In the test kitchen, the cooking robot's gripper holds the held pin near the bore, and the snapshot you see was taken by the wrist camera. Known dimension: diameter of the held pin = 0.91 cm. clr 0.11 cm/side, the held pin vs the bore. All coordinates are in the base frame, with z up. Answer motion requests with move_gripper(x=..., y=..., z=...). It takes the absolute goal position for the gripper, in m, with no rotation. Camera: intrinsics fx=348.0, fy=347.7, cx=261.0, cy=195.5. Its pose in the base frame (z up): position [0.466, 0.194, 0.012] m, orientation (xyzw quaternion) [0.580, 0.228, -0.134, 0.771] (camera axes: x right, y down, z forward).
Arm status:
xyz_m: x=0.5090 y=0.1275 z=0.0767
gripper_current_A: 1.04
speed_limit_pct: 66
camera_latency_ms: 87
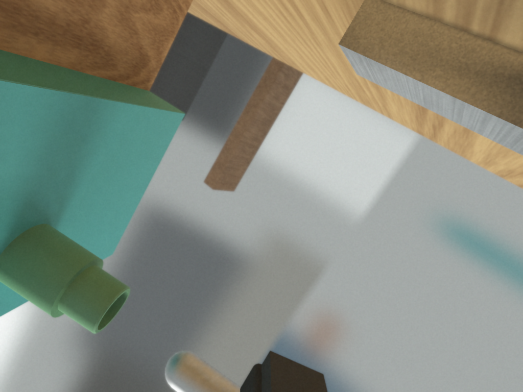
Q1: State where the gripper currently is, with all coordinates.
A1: x=0.5090 y=0.1275 z=0.0767
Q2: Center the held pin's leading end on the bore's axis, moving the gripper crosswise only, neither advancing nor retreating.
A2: move_gripper(x=0.5095, y=0.1258, z=0.0752)
